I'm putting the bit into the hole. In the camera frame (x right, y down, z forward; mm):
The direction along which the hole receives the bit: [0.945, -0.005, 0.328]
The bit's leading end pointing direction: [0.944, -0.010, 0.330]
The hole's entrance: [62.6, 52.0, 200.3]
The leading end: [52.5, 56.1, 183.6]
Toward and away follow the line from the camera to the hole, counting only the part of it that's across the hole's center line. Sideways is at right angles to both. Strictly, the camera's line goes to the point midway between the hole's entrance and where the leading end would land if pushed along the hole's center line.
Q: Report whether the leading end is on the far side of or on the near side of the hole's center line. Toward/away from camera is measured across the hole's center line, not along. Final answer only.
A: near side
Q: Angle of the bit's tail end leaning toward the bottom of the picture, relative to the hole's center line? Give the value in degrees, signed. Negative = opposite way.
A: 0
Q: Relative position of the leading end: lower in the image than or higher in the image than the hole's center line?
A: lower
